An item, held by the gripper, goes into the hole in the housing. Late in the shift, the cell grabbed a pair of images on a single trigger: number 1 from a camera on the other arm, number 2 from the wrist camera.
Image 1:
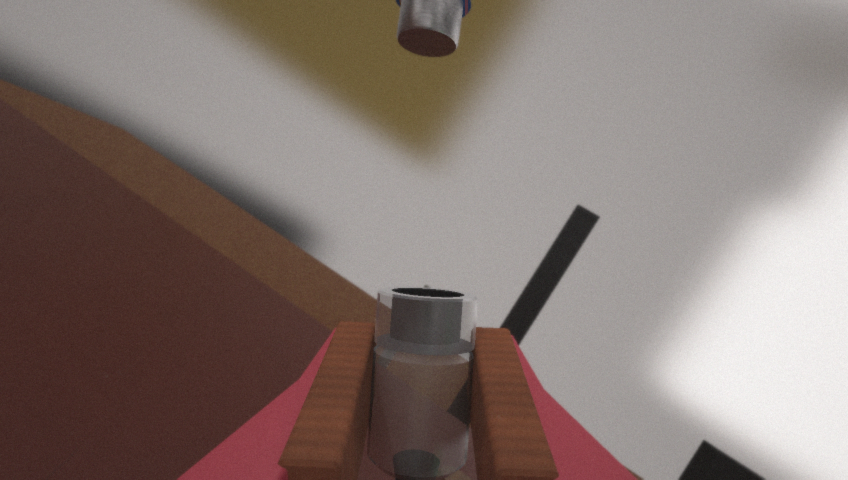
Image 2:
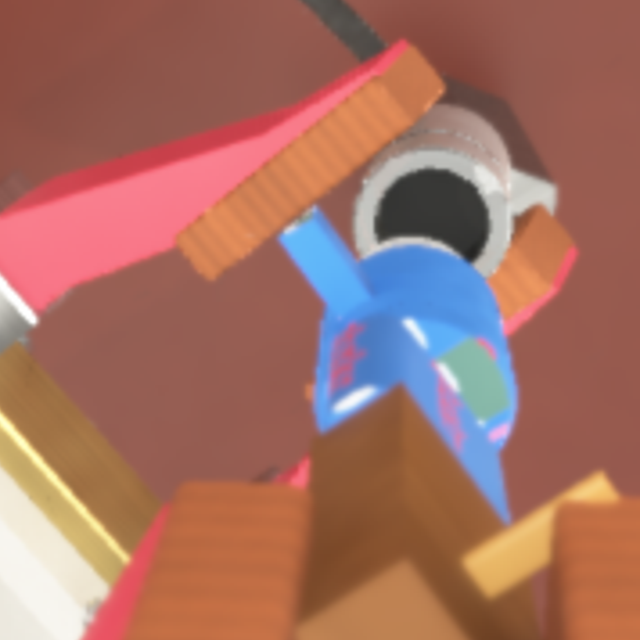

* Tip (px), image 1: (426, 43)
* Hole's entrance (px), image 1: (427, 292)
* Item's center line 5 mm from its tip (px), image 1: (430, 16)
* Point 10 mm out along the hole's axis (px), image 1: (431, 234)
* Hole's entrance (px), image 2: (431, 224)
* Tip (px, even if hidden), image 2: (410, 300)
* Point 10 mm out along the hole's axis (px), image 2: (427, 247)
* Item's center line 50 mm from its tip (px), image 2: (424, 601)
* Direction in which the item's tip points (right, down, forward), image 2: [-0.03, -0.27, 0.96]
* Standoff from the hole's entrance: 43.8 mm
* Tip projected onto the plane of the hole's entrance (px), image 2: (432, 186)
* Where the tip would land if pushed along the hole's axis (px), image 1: (409, 289)
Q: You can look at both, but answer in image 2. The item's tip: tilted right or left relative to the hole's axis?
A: Left
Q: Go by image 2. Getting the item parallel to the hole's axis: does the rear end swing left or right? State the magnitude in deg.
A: Left, 4 deg
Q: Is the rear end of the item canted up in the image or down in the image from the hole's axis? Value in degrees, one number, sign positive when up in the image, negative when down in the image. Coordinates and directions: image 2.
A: -2
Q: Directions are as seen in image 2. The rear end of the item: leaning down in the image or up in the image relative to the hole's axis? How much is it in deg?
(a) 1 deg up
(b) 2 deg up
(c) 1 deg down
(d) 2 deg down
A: d
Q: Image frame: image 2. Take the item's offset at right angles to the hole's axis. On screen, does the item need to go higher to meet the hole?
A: No
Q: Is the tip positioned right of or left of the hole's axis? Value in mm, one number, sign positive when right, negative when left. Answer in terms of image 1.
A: -3.2
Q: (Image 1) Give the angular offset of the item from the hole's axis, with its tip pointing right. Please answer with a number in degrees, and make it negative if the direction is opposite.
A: -4
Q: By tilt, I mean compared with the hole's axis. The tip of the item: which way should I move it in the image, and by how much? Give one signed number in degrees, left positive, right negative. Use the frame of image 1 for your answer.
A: -4°
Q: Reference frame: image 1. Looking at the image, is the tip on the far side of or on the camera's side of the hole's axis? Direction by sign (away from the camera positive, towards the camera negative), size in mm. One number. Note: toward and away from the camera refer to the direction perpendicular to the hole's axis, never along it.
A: 2.8
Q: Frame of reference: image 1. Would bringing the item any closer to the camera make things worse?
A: No
